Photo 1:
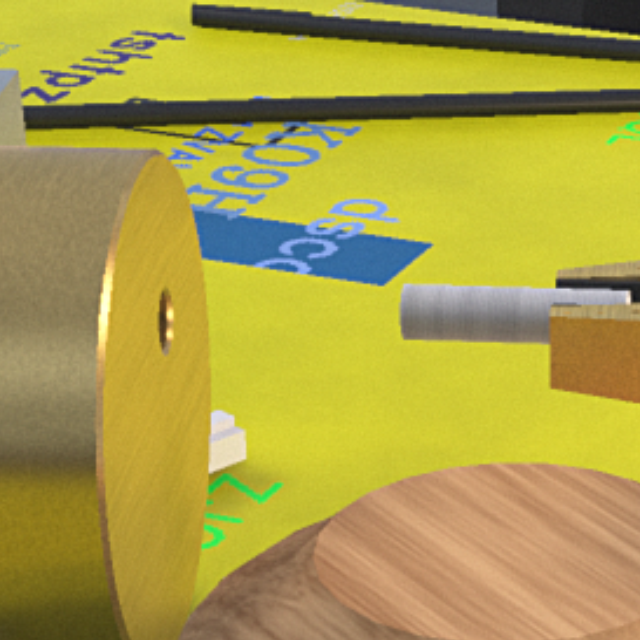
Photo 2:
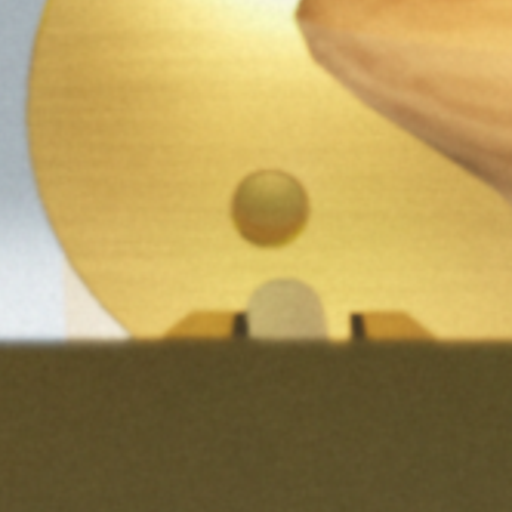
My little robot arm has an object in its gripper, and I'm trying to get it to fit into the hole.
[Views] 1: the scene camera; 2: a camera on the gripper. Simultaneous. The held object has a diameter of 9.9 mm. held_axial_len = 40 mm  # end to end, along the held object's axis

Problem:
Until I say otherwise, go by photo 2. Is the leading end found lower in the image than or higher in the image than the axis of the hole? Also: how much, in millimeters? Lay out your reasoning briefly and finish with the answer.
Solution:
Leading end at (284, 315), hole at (270, 209)
Gap along the axis ≈ 42.8 mm
Pushed straight in, it lands at (287, 234)
Its miss has a component of 25.5 px down in the image
Scale that way ≈ 6.46 px/mm
Offset = 25.5 / 6.46 = 3.9 mm
Answer: 3.9 mm lower
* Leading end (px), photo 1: (404, 312)
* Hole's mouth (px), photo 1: (165, 321)
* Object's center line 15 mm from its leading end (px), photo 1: (489, 314)
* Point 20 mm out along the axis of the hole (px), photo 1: (278, 323)
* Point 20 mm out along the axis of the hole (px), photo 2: (266, 240)
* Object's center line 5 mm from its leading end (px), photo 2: (286, 328)
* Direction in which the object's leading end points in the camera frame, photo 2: [-0.07, -0.32, 0.94]
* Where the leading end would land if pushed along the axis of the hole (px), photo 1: (161, 306)
